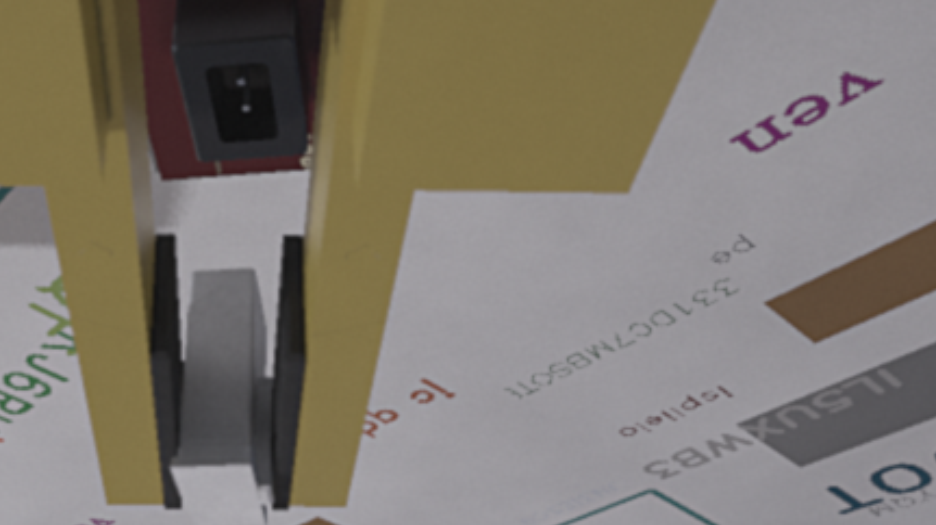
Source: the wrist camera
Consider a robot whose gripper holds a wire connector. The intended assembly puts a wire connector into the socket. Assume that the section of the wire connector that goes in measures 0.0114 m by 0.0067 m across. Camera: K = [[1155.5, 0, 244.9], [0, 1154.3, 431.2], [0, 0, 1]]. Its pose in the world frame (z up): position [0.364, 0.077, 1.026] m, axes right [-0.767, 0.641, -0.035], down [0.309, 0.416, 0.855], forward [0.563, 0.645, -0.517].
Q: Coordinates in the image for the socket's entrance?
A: (243,104)
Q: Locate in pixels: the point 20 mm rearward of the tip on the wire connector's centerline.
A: (222,470)
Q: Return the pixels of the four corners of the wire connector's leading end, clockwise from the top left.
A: (188,268), (255,265), (268,331), (206,334)
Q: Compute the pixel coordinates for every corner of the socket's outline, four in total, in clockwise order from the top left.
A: (203,67), (267,61), (279,139), (220,143)
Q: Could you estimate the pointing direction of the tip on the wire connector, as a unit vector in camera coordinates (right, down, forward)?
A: [0.03, -0.86, 0.51]
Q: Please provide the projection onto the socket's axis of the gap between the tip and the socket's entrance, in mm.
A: 30.8 mm
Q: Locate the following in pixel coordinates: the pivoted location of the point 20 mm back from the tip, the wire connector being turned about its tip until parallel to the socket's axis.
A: (221,468)
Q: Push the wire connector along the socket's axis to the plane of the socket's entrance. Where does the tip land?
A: (240,93)
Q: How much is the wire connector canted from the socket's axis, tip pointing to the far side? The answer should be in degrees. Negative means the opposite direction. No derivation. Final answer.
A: -1
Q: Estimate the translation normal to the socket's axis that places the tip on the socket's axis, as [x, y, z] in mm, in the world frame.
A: [0.9, 1.5, 0.0]
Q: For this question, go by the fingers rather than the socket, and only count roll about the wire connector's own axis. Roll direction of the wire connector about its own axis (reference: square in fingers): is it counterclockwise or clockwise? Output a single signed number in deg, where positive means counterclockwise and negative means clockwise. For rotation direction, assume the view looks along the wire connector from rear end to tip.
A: +8
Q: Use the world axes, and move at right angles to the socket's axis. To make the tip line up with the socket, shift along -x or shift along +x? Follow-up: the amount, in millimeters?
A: +x, 0.9 mm
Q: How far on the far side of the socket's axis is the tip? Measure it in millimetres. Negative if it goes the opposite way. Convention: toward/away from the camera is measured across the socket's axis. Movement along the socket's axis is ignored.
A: -1.7
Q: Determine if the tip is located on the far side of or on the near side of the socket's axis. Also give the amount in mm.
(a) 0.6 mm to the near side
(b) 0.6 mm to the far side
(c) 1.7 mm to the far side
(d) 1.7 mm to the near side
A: d
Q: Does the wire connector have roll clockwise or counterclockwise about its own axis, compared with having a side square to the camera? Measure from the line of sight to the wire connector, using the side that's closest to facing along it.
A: counterclockwise
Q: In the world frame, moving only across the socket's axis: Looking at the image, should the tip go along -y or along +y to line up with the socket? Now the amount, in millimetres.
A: +y, 1.5 mm
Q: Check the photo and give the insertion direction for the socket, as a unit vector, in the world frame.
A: [0.00, 0.00, -1.00]
